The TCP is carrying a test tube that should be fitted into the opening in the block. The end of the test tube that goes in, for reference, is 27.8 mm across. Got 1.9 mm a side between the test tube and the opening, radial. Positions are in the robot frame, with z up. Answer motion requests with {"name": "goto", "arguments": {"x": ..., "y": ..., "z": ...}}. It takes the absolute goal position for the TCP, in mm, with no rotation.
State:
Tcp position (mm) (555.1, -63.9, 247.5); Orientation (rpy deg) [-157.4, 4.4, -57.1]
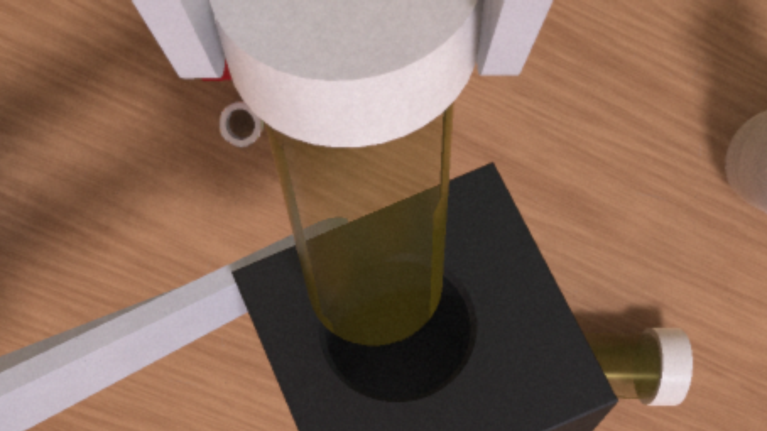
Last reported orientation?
[-157.4, 4.4, -57.1]

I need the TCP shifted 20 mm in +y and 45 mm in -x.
{"name": "goto", "arguments": {"x": 510.1, "y": -43.9, "z": 247.5}}
